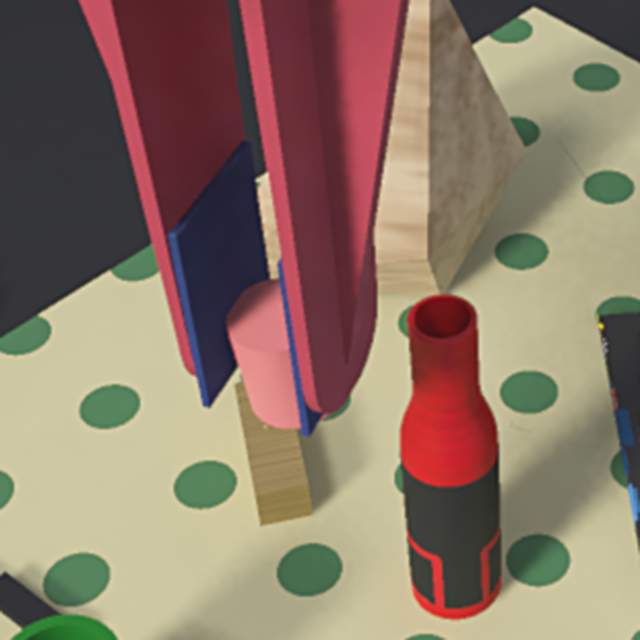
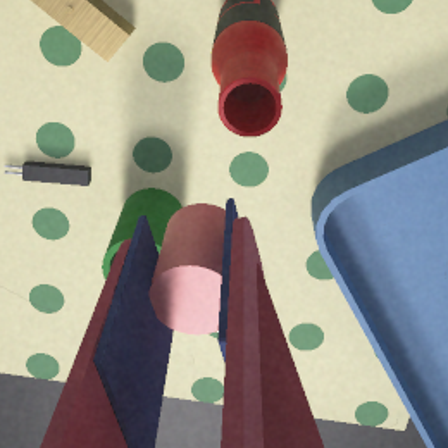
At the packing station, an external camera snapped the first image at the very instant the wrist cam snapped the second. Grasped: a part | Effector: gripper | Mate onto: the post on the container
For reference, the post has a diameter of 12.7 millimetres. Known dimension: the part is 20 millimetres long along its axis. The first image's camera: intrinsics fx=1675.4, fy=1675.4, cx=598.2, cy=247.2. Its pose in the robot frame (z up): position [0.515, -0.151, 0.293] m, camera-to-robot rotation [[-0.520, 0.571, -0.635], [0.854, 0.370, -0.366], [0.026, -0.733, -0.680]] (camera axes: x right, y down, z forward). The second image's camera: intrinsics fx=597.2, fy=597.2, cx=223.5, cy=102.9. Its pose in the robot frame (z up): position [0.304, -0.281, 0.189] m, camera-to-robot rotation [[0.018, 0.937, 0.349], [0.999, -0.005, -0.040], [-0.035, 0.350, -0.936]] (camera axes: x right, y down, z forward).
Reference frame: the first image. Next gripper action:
Tilt the part's rear end 5° right, pivoting on its leading end. Move the part 25.9 mm right and 15.1 mm farther from the camera. Then push it straight on.
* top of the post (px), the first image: (442, 317)
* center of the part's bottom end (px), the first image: (298, 392)
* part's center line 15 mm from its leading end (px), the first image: (282, 333)
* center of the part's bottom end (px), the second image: (204, 234)
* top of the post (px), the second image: (249, 108)
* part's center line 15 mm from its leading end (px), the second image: (196, 283)
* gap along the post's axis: 0.8 mm
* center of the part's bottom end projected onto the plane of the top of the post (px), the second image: (204, 232)
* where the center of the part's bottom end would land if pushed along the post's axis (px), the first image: (299, 395)

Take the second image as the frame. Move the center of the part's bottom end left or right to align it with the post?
right
